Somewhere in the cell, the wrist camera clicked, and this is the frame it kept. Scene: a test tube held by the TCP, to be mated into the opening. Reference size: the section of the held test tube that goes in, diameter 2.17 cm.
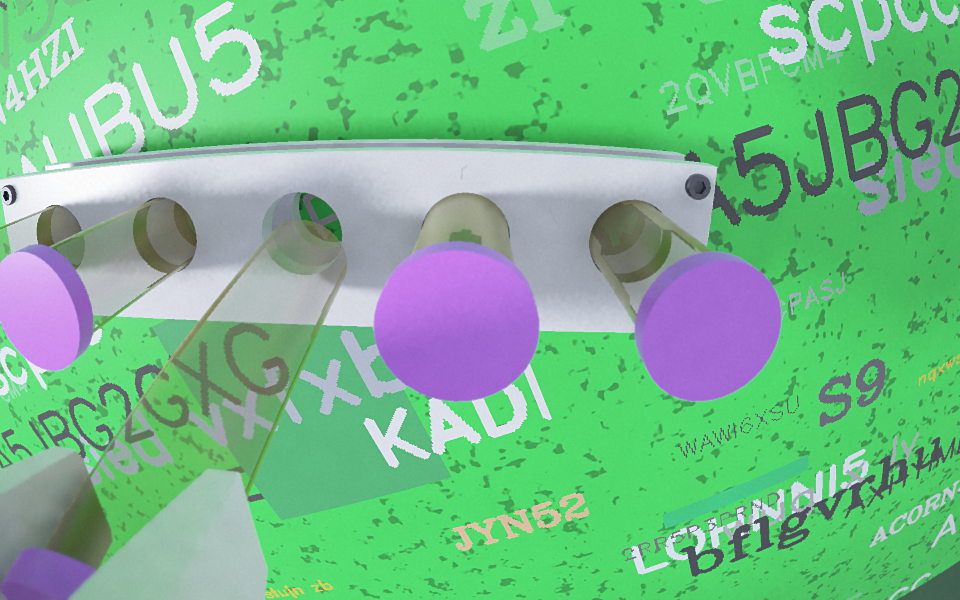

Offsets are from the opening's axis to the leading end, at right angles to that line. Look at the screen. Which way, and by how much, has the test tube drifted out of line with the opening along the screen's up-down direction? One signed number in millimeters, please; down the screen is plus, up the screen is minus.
+4.1 mm
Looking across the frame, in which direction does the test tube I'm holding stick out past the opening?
To the right.
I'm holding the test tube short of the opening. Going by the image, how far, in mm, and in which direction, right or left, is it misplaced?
3.6 mm, right
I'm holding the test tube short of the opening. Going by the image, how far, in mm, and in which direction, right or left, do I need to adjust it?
3.6 mm, left
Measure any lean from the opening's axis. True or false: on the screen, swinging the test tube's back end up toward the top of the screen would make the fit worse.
False
